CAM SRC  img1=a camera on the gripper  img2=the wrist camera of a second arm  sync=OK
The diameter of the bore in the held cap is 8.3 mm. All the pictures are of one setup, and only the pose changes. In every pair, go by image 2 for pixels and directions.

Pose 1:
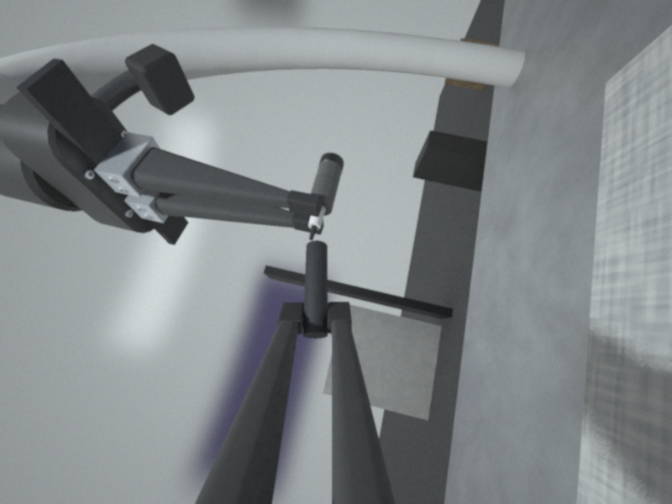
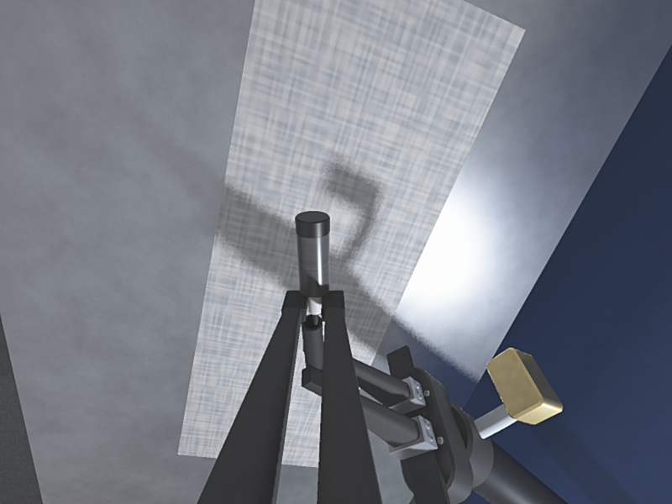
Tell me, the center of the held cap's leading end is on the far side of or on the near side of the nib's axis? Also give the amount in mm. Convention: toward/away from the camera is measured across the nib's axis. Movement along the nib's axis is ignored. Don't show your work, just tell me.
far side, 3.5 mm

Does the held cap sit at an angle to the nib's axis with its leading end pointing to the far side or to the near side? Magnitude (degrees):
near side, 12 degrees

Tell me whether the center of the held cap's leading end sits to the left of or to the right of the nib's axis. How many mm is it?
left, 2.0 mm

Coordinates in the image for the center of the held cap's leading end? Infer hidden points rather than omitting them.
(311, 322)

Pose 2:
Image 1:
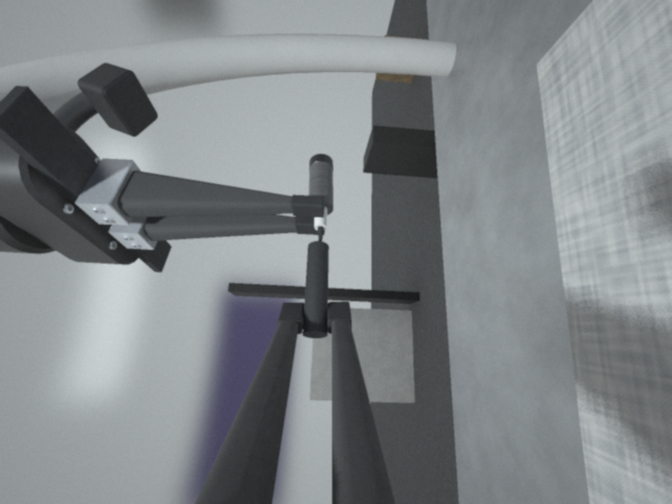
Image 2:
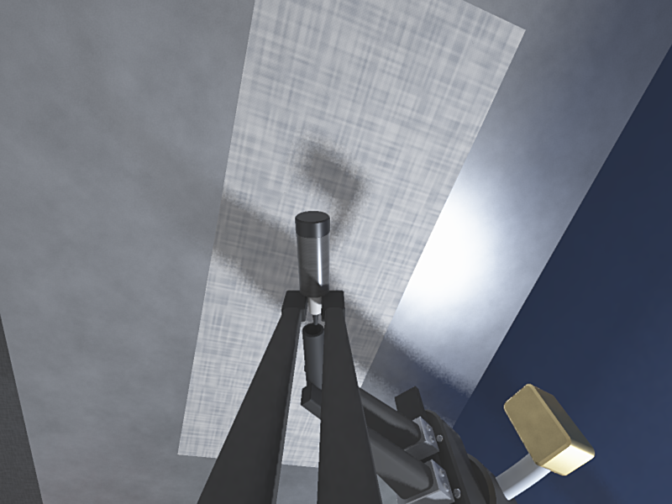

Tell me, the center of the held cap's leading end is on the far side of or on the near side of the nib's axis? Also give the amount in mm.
near side, 1.0 mm

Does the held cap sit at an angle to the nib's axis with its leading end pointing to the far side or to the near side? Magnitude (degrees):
far side, 1 degree

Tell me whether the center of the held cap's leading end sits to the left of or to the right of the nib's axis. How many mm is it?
left, 1.4 mm

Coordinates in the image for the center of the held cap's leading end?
(313, 329)

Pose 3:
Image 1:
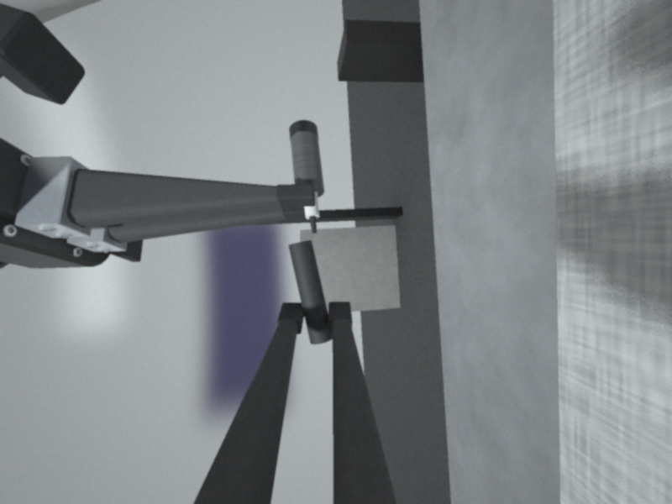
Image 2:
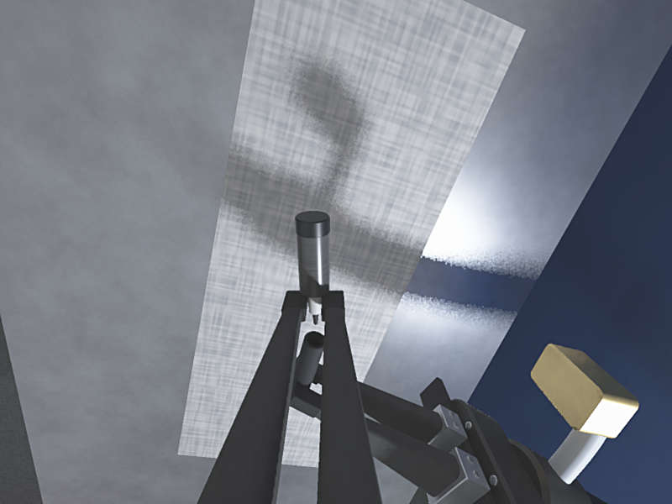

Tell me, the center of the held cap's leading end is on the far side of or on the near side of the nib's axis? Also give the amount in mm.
near side, 7.0 mm

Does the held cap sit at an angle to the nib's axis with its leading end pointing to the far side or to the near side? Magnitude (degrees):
near side, 8 degrees

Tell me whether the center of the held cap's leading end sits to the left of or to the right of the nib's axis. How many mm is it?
left, 0.4 mm

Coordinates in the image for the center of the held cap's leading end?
(315, 339)

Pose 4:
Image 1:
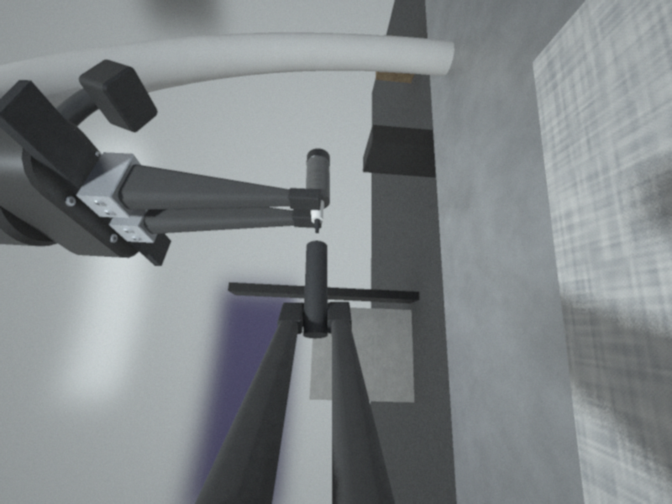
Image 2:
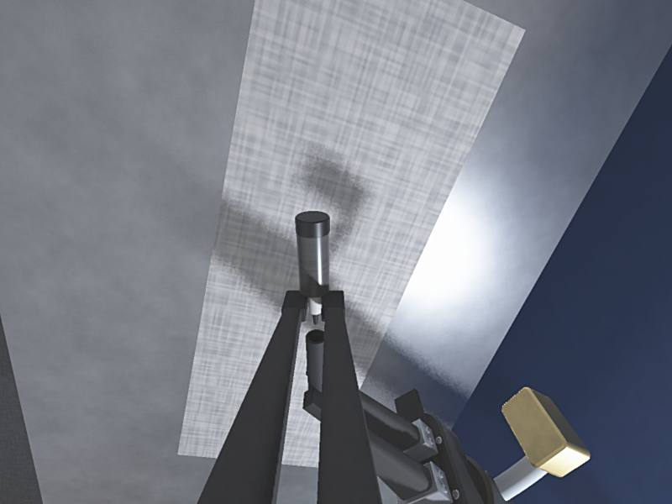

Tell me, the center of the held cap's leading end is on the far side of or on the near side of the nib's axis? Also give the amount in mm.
0.0 mm

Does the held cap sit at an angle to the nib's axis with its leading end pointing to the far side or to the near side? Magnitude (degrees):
0 degrees

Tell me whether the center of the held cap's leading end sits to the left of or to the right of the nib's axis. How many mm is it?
0.0 mm

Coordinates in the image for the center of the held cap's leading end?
(316, 336)

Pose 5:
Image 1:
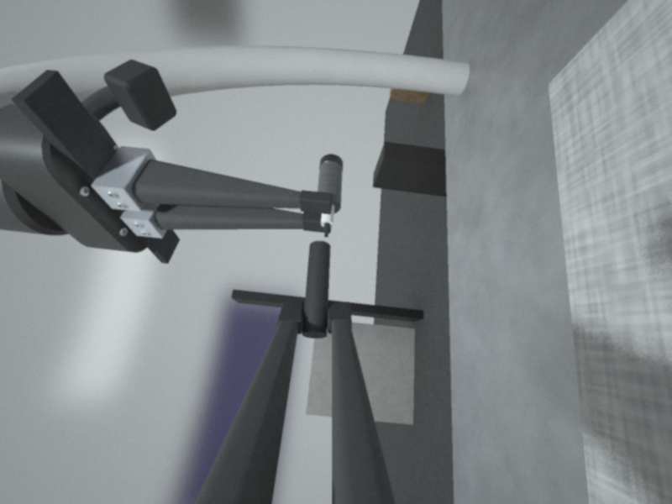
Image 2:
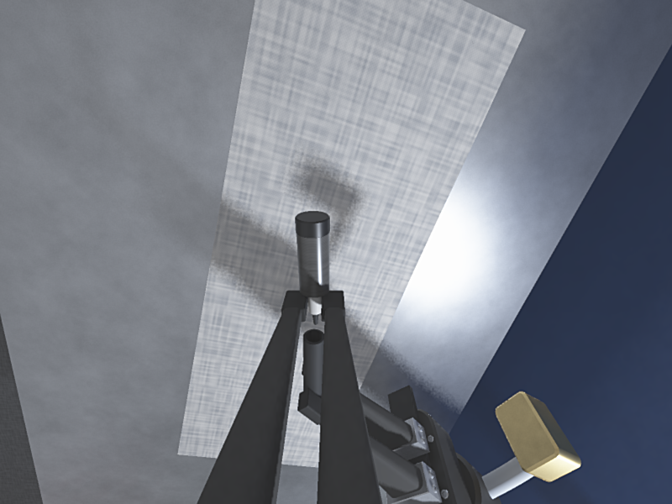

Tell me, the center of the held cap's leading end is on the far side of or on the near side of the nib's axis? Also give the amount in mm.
near side, 2.8 mm

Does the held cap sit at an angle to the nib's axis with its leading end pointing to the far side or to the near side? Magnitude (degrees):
near side, 1 degree

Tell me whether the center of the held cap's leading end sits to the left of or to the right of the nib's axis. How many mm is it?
left, 1.1 mm

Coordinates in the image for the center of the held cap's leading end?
(313, 336)

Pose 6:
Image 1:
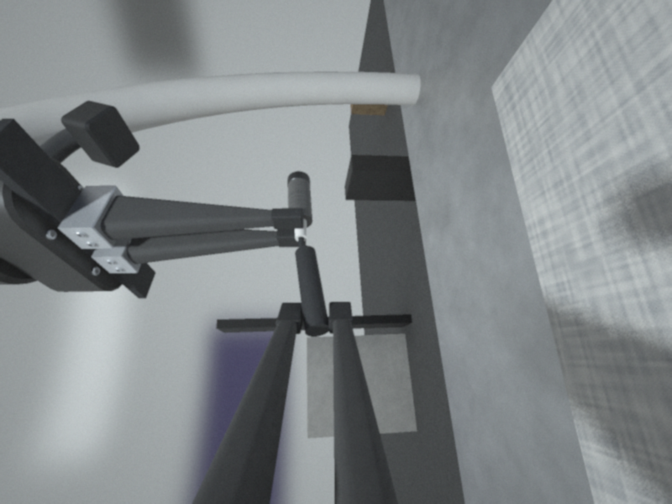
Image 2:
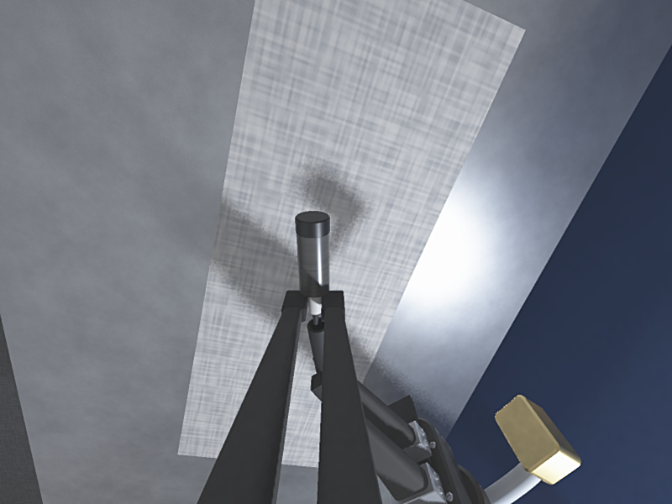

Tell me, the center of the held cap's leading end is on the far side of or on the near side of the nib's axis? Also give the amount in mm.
far side, 1.9 mm

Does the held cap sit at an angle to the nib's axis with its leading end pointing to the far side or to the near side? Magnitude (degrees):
near side, 5 degrees

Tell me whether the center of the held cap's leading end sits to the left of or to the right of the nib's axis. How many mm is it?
right, 0.9 mm

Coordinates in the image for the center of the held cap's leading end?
(317, 324)
